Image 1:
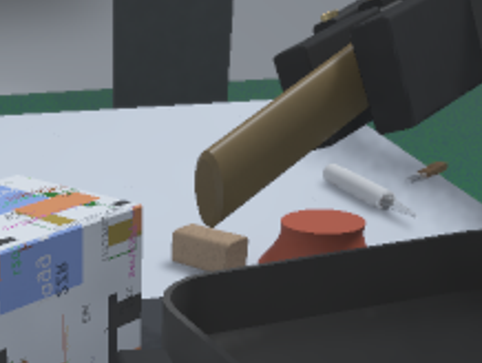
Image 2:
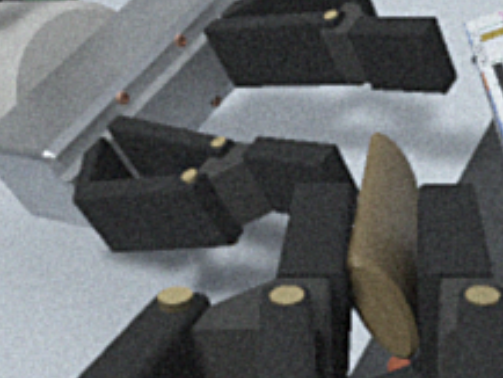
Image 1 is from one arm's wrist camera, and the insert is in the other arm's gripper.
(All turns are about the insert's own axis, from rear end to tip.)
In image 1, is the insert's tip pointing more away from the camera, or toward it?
Toward
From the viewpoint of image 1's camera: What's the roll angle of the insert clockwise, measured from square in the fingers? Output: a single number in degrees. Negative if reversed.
28
